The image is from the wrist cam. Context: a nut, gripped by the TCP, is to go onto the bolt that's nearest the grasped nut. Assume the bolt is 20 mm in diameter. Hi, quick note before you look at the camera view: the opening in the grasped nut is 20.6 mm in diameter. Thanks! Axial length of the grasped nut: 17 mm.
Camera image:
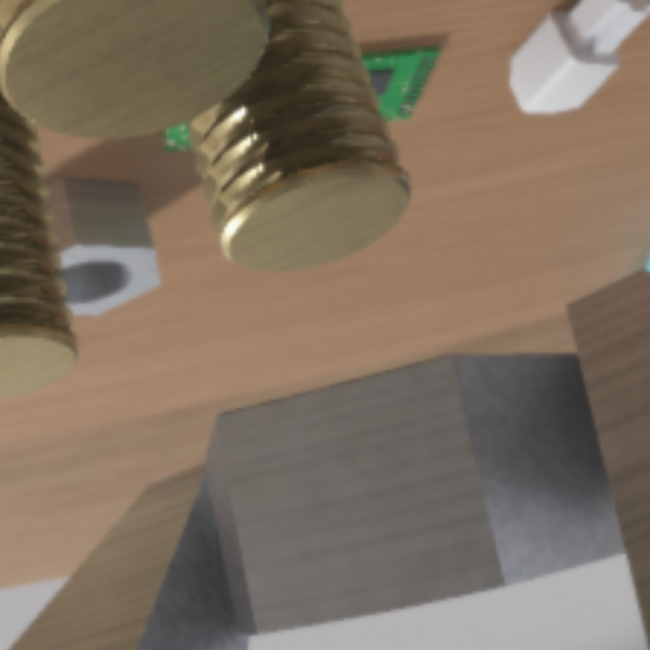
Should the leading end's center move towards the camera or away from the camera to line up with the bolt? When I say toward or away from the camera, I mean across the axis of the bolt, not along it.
Away
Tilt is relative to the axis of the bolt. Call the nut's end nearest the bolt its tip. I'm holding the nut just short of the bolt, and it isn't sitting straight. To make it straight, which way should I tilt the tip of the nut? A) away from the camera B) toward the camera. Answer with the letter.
A
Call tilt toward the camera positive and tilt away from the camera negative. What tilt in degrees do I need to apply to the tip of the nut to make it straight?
-4°
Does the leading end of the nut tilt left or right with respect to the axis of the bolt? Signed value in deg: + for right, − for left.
7
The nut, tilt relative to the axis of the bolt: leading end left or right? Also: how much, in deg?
Right, 7 deg
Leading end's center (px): (392, 408)
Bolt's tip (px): (319, 227)
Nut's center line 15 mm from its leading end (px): (429, 575)
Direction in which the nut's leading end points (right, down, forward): [-0.22, -0.88, 0.43]
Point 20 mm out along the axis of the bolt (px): (385, 418)
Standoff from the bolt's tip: 19.9 mm
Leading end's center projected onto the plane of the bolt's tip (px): (324, 214)
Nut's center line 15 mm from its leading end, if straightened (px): (451, 569)
